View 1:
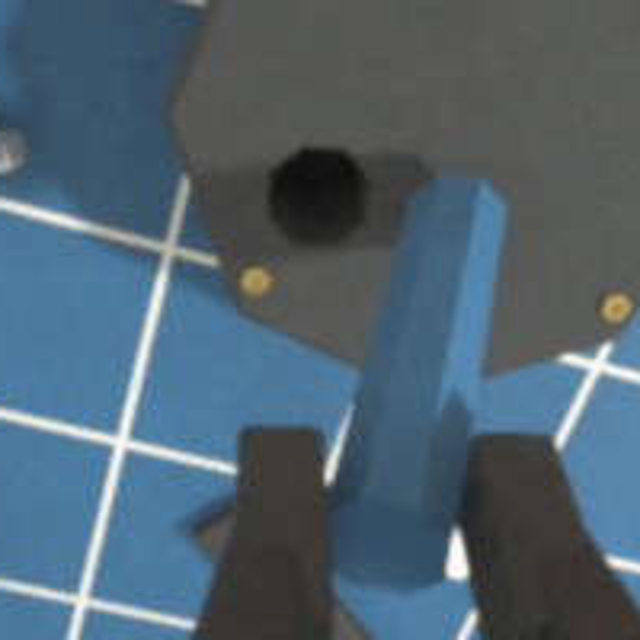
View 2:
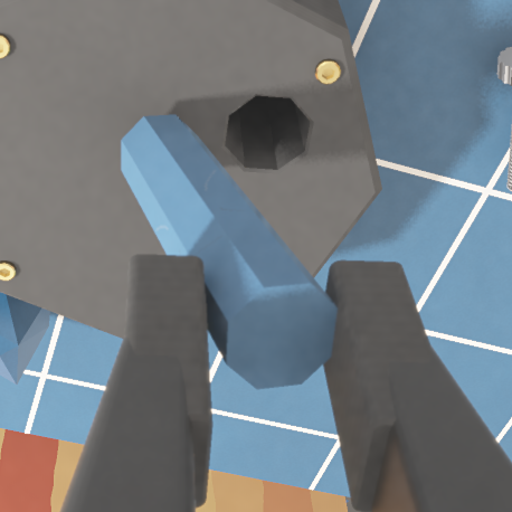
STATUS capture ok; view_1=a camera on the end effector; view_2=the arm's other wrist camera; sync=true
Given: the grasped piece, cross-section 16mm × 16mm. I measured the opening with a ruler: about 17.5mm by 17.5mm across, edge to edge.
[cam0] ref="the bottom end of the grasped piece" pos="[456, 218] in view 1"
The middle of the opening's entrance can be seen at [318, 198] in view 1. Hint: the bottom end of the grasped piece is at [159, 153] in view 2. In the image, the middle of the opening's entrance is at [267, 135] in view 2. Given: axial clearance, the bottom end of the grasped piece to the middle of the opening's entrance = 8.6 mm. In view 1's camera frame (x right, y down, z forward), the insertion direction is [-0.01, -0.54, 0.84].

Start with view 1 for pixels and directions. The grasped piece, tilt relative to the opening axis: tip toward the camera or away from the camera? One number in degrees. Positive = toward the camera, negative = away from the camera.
6.9
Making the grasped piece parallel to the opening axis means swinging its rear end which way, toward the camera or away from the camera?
toward
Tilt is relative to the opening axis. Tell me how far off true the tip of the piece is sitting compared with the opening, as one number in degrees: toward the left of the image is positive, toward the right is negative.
-15.7°
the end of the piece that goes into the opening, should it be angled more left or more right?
left
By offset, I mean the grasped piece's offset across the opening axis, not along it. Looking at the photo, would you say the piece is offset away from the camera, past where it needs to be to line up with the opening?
Yes
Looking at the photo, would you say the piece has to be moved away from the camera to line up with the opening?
No
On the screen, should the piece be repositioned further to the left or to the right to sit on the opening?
It should be repositioned further to the left.
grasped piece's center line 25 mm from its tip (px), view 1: [438, 301]
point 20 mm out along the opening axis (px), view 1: [322, 239]
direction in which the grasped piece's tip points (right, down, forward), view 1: [0.22, -0.68, 0.70]
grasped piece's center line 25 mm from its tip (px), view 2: [188, 196]
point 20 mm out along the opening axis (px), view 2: [275, 185]
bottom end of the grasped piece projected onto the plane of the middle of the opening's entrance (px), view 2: [159, 132]
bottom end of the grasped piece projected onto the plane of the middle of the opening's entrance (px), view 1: [449, 201]
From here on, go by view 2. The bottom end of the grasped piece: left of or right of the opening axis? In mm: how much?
left, 22.9 mm
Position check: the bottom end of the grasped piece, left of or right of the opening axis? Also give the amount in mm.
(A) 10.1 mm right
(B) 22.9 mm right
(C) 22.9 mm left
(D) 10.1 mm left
C
